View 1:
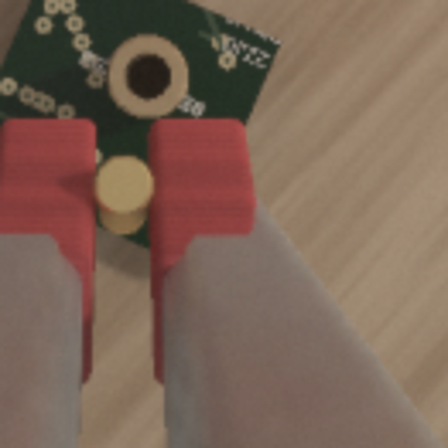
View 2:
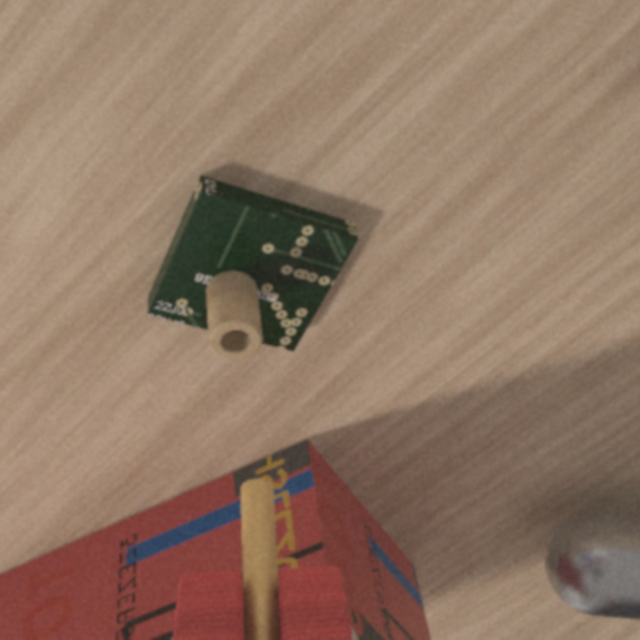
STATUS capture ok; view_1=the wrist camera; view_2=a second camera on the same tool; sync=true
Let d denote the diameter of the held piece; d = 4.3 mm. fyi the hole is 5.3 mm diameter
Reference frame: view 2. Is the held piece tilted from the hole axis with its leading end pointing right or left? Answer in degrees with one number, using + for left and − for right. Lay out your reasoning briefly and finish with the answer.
Leading end at (256, 486)
10 mm back along its center line: (259, 555)
If it were straight, that would be at (262, 550)
The difference has a component of 3.5 px left
At about 8.03 px/mm, that's 3.5 / 8.03 = 0.4 mm
Its rear end leans asin(0.4 / 10) = 2° that way, so its leading end points right
Answer: -2
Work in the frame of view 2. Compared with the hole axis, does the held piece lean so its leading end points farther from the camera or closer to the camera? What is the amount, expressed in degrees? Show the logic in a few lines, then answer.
If it were straight, the held piece would be seen about 51° from end-on
It's seen about 57° from end-on
Its rear end leans 57 - 51 = 6° farther from the camera, so its leading end points closer to the camera
Answer: 6 degrees closer
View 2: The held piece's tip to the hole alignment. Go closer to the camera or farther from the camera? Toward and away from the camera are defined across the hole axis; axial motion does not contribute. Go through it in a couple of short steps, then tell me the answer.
Leading end at (256, 486), hole at (235, 341)
Gap along the axis ≈ 42.3 mm
Pushed straight in, it lands at (238, 285)
Its miss has a component of 56.0 px closer to the camera
Scale that way ≈ 4.42 px/mm
Offset = 56.0 / 4.42 = 12.7 mm
Answer: Farther
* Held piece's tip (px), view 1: (122, 210)
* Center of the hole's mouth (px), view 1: (147, 76)
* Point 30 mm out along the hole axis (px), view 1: (138, 69)
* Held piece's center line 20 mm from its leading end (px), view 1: (122, 195)
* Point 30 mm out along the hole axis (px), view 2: (246, 476)
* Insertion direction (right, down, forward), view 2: [-0.11, -0.64, 0.76]
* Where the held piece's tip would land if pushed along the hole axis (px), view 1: (138, 189)
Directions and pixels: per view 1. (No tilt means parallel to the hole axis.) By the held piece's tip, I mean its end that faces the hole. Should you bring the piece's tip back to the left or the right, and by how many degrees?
The right, 2°
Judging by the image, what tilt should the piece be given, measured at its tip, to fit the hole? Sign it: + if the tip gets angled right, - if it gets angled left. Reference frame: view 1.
2°
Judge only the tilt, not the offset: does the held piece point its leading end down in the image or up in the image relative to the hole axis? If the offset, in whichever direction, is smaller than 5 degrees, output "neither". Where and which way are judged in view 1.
Down
